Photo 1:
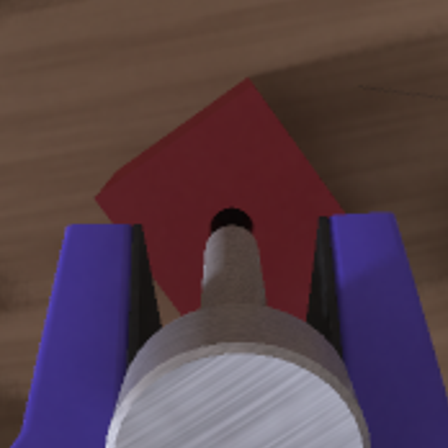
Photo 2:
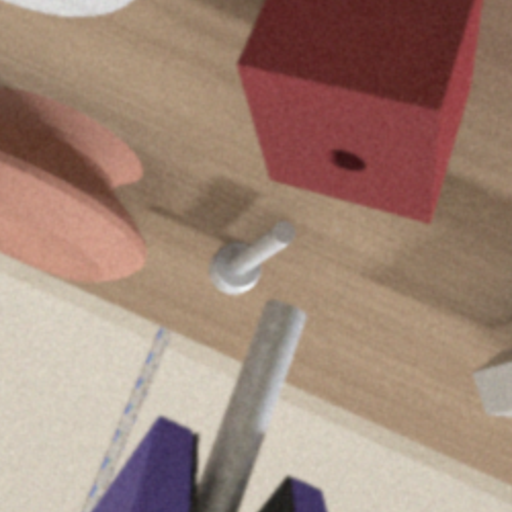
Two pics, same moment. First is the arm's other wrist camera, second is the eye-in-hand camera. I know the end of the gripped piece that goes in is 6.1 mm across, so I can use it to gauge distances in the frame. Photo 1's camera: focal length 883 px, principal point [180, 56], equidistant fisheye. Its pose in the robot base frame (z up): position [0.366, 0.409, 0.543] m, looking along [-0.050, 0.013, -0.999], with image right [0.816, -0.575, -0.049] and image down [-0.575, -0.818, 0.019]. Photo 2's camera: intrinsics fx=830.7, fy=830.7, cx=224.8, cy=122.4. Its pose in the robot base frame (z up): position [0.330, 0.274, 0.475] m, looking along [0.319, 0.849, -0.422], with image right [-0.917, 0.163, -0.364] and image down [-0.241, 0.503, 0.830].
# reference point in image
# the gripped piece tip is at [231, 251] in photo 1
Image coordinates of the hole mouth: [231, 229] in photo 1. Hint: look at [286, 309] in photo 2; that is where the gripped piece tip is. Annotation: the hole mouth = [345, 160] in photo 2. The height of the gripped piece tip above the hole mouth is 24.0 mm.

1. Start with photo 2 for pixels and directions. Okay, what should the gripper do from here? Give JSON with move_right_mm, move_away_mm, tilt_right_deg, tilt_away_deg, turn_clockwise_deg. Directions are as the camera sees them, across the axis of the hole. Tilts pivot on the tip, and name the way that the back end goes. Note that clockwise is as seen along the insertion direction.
{"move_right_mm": 0.9, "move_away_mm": -2.5, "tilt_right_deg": 0, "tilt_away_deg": 0, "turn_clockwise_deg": 0}
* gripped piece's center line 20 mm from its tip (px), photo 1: [233, 301]
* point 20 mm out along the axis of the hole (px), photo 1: [233, 264]
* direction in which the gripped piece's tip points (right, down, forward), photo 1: [0.05, -0.02, 1.00]
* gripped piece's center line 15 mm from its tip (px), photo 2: [248, 412]
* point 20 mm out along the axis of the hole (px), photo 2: [302, 281]
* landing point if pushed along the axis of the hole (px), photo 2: [337, 165]
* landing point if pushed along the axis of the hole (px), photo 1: [230, 211]
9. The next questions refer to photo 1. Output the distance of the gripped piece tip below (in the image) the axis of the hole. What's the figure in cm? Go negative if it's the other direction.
-0.27
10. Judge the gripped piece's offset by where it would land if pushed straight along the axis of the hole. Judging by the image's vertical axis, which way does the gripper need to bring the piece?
Down
